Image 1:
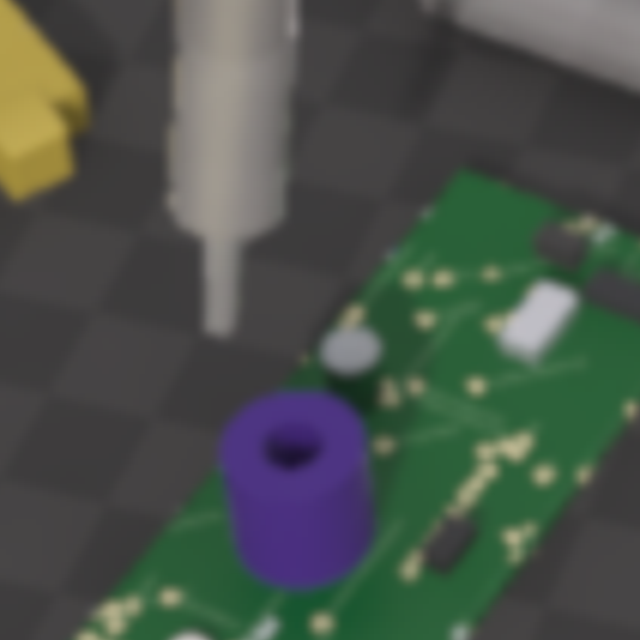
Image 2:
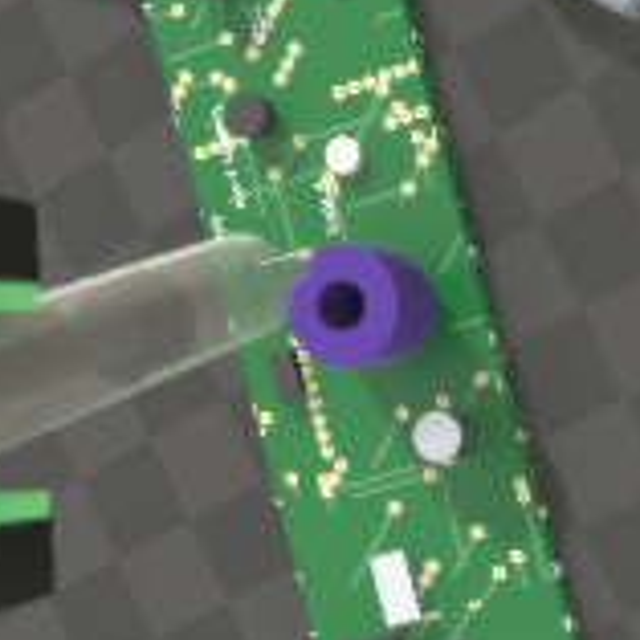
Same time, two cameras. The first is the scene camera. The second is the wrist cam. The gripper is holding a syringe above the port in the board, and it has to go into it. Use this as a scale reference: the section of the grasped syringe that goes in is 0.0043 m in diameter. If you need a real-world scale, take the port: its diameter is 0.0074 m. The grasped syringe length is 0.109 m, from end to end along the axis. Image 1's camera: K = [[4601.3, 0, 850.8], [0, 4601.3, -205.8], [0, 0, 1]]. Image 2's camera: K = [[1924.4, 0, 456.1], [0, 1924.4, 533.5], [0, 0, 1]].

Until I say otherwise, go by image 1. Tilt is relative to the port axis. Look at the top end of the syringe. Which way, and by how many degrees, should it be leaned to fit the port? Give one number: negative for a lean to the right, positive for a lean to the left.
+9°
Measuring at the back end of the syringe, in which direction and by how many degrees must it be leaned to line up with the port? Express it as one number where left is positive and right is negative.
+9°
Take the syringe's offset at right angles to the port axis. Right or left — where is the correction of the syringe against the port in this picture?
Right
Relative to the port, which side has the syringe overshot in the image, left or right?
Left
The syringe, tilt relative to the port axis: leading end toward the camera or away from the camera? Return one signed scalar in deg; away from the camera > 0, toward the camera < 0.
-6
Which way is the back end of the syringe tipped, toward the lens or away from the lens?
Away from the lens
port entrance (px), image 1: (292, 445)
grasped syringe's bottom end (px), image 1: (220, 324)
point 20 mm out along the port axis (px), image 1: (275, 332)
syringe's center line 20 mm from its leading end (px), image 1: (227, 189)
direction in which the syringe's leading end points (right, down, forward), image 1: [-0.12, 0.82, 0.56]
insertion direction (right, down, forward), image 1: [0.02, 0.75, 0.66]
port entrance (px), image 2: (340, 305)
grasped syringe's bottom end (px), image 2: (301, 264)
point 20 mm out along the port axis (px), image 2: (283, 302)
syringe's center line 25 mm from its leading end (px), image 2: (218, 295)
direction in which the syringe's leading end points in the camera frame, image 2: [0.32, -0.27, 0.91]
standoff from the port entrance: 23 mm
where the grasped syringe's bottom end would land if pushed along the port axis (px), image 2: (365, 270)
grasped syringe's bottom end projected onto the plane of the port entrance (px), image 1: (241, 452)
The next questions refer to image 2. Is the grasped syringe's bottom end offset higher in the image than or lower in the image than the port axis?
higher
